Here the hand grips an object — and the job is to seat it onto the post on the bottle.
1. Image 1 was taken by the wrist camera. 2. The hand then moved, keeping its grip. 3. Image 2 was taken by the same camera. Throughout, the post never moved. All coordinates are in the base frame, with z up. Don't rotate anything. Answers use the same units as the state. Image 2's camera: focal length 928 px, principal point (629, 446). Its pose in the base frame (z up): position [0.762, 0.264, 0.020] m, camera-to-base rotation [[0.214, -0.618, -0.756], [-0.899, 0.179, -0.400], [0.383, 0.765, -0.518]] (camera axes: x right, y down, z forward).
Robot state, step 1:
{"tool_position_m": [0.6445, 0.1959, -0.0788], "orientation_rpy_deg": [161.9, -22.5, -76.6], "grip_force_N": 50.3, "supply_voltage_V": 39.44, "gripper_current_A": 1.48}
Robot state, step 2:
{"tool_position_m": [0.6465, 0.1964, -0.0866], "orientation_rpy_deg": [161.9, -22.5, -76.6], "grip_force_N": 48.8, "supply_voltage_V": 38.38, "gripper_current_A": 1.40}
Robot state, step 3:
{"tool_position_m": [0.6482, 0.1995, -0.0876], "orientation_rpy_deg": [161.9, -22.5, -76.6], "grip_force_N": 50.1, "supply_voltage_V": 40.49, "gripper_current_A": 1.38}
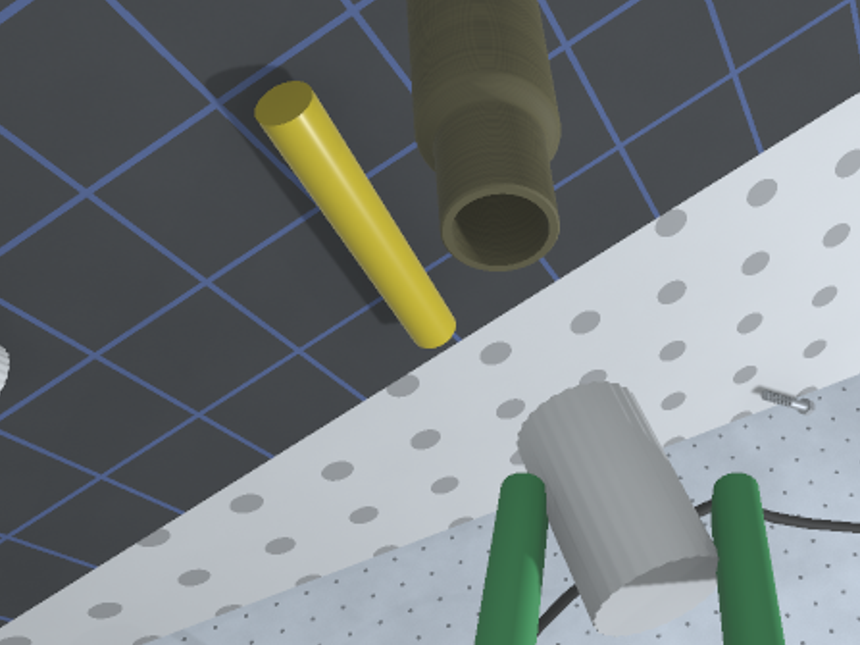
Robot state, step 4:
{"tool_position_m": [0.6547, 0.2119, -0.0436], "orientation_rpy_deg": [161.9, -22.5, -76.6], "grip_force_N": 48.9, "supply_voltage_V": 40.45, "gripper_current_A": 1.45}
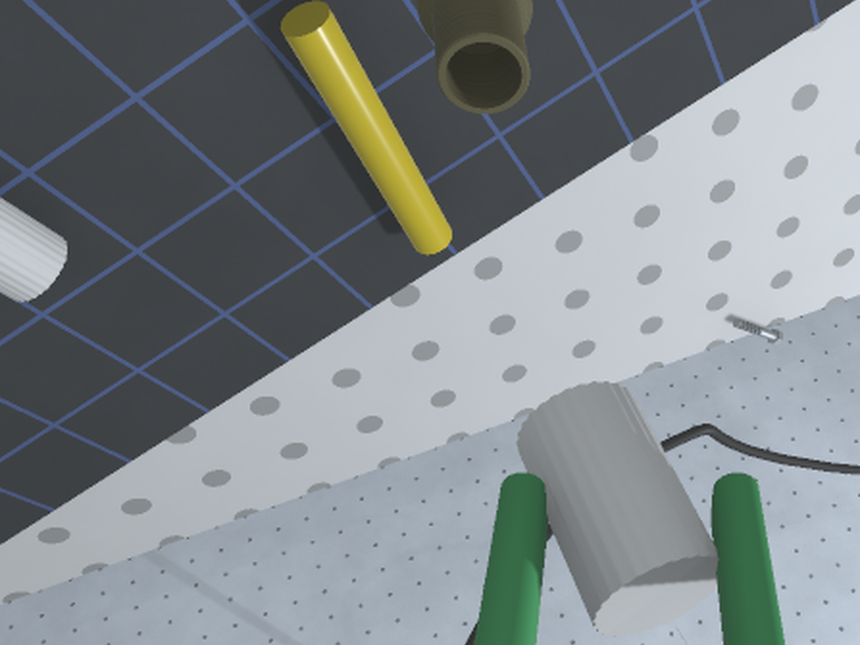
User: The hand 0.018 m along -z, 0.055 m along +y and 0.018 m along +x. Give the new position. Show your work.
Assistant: Now at [0.6547, 0.2119, -0.0436]
Move by [0.0180, 0.0550, -0.0180]
x: 0.6547 + 0.0180 = 0.6727
y: 0.2119 + 0.0550 = 0.2669
z: -0.0436 - 0.0180 = -0.0616
Answer: [0.6727, 0.2669, -0.0616]
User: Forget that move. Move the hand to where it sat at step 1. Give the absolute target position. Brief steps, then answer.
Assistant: Now at [0.6547, 0.2119, -0.0436]
Move by [-0.0102, -0.0160, -0.0352]
x: 0.6547 - 0.0102 = 0.6445
y: 0.2119 - 0.0160 = 0.1959
z: -0.0436 - 0.0352 = -0.0788
Answer: [0.6445, 0.1959, -0.0788]
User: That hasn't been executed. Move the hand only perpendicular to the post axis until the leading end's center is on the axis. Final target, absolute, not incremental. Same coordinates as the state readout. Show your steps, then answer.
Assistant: Now at [0.6547, 0.2119, -0.0436]
Move by [0.0245, 0.0131, -0.0007]
x: 0.6547 + 0.0245 = 0.6792
y: 0.2119 + 0.0131 = 0.2250
z: -0.0436 - 0.0007 = -0.0443
Answer: [0.6792, 0.2250, -0.0443]
